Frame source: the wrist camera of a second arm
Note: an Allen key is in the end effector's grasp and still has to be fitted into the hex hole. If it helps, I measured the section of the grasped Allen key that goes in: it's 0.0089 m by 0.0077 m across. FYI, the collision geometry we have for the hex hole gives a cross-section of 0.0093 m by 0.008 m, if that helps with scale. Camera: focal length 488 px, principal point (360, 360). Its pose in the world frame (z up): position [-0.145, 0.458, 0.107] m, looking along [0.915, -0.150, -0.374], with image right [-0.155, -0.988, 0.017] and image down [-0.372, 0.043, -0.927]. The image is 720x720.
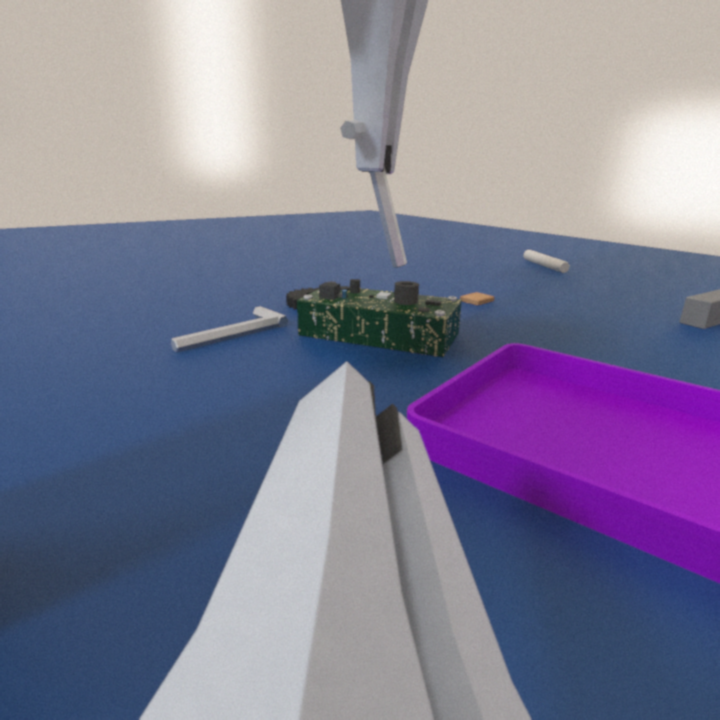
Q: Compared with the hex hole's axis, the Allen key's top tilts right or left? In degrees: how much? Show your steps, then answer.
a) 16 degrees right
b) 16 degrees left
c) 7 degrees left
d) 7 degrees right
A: Lower end at (399, 265)
50 mm back along its center line: (379, 179)
If it were straight, that would be at (404, 176)
The difference has a component of 24.8 px left
At about 1.78 px/mm, that's 24.8 / 1.78 = 13.9 mm
Its top leans asin(13.9 / 50) = 16° that way, so its lower end points right
So: b
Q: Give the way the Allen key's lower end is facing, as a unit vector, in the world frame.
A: [-0.06, -0.27, -0.96]
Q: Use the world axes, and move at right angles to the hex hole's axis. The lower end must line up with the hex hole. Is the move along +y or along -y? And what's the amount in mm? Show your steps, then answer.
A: Move right ≈ 4.8 mm, along [-0.25, -0.97, 0.00]
Move to the far side ≈ 14.5 mm, along [0.97, -0.25, 0.00]
y: 4.8 × -0.97 + 14.5 × -0.25 = -8.3 mm
So: -y, 8.3 mm
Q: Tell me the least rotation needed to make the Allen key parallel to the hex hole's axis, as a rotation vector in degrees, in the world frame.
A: [16, -3, 0]
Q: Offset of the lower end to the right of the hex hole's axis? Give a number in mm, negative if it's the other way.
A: -4.8
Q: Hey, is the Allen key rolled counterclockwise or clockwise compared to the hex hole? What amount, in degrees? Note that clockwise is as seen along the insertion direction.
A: Can't tell exactly from this view: probably between 19 degrees clockwise and 13 degrees counterclockwise. I'd look again from closer, or from another side.
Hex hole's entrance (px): (406, 283)
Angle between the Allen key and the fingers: 18 degrees
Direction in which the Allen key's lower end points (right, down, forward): [0.26, 0.90, 0.35]
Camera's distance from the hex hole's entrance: 31.5 cm
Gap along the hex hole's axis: 14.2 mm
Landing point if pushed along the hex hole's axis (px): (398, 288)
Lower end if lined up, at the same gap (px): (408, 261)
